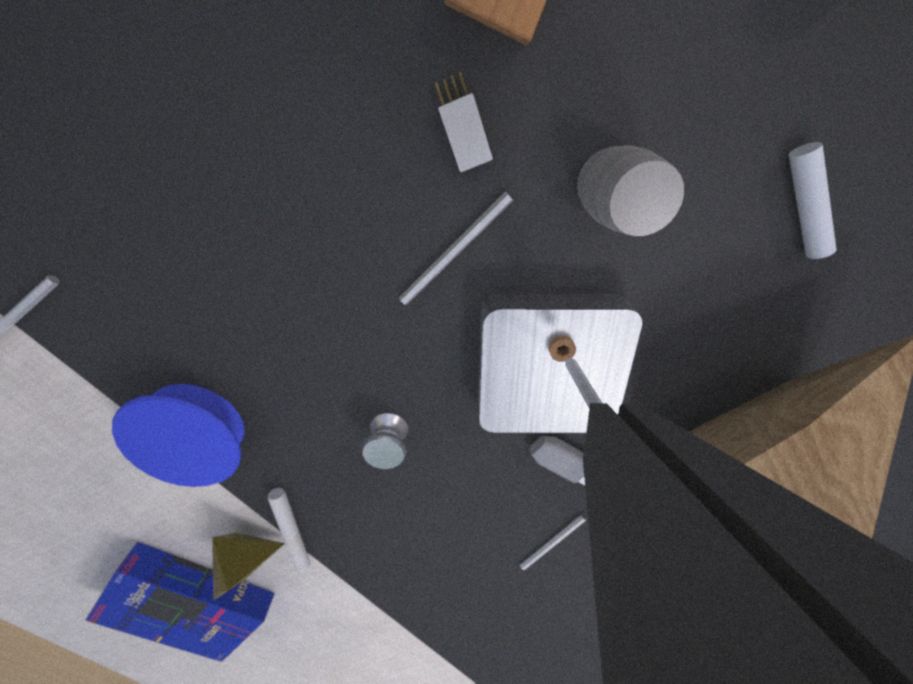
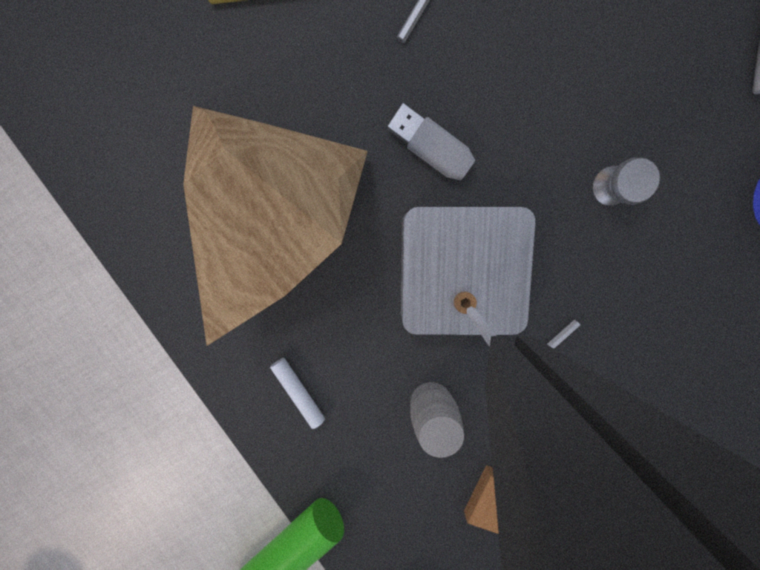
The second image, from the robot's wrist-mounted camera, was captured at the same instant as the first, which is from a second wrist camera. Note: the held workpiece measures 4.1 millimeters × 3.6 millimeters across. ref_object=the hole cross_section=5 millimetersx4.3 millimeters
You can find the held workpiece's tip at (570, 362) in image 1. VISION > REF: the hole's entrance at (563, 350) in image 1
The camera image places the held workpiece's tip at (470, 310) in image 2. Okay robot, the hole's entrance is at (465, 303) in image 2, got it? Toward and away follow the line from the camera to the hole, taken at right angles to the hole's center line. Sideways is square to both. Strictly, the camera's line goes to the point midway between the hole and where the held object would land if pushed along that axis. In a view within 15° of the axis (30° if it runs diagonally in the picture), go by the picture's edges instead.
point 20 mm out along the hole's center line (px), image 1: (576, 382)
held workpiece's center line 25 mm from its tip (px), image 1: (590, 397)
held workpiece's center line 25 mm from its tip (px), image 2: (489, 336)
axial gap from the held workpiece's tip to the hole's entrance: 10 mm
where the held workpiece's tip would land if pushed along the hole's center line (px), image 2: (465, 305)
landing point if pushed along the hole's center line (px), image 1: (564, 348)
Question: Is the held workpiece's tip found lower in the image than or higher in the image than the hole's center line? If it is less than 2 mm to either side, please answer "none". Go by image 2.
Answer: none
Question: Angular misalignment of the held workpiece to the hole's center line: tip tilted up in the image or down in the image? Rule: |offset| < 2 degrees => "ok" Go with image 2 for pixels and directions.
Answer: up
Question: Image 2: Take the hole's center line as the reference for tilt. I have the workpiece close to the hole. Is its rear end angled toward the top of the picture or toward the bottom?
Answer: Bottom
